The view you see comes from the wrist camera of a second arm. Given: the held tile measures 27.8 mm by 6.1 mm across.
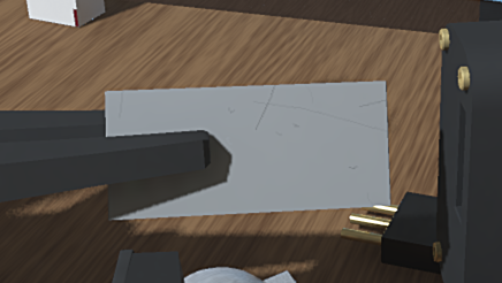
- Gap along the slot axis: 16.1 mm
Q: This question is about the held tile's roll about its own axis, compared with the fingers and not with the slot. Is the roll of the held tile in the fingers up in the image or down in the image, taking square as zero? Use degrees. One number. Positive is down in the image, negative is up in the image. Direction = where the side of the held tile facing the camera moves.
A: -18
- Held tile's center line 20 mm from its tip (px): (298, 146)
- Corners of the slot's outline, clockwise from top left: (458, 99), (465, 113), (460, 222), (454, 206)
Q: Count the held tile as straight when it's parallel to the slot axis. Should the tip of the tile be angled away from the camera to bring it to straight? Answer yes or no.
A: yes
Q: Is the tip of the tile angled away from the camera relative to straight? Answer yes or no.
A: no
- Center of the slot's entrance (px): (459, 161)
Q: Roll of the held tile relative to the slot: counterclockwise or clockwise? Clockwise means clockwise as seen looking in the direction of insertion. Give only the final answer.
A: Counterclockwise
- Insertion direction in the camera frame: [0.98, -0.06, 0.17]
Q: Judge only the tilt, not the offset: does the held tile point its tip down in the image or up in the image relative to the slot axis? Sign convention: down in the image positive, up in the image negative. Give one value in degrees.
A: 2
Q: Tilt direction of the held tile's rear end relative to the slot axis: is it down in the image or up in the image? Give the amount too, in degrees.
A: 2° up
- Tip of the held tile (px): (387, 142)
